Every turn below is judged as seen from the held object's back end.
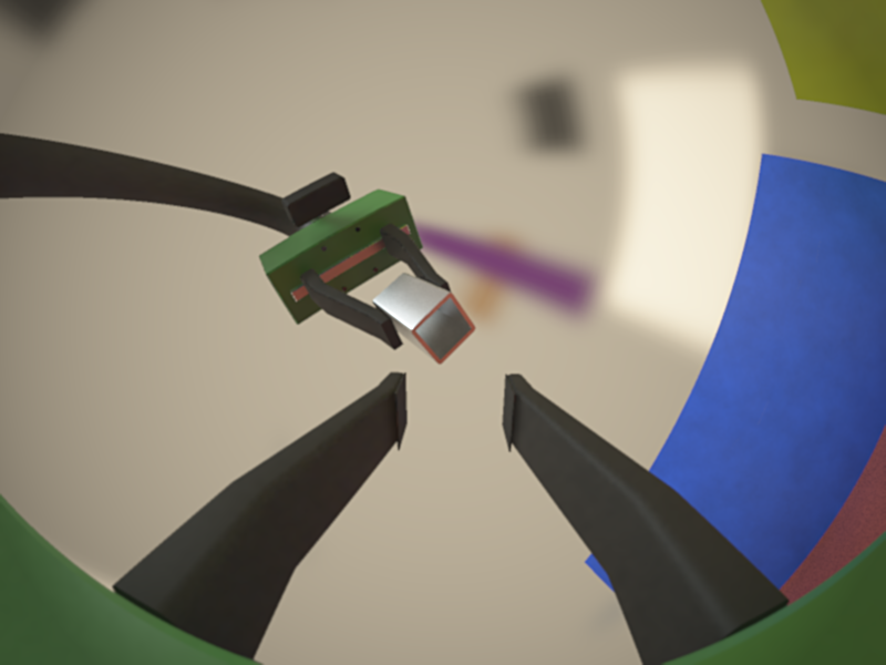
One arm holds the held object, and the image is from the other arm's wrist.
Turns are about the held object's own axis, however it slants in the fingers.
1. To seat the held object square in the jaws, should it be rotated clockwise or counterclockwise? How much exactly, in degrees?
Counterclockwise, 12.0°

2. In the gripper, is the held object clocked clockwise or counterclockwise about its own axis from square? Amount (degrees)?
Clockwise, 12.0°
